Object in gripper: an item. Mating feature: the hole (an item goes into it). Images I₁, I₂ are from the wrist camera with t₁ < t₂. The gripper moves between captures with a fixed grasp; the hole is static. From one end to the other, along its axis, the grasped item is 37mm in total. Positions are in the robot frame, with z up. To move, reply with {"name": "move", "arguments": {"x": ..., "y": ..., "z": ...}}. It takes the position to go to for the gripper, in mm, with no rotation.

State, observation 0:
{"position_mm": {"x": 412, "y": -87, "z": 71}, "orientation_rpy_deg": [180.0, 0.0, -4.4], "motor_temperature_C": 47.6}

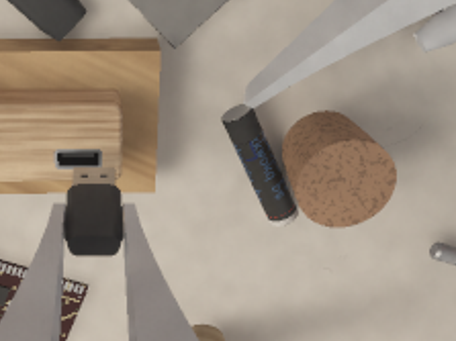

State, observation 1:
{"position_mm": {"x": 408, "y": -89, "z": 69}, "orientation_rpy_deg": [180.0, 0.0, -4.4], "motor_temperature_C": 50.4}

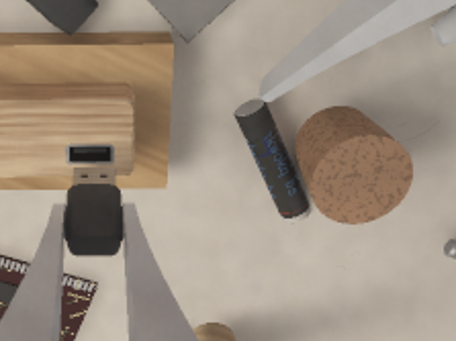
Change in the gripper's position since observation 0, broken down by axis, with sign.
{"x": -4, "y": -2, "z": -2}
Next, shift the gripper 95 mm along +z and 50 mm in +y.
{"name": "move", "arguments": {"x": 408, "y": -39, "z": 164}}
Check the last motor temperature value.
50.4 C
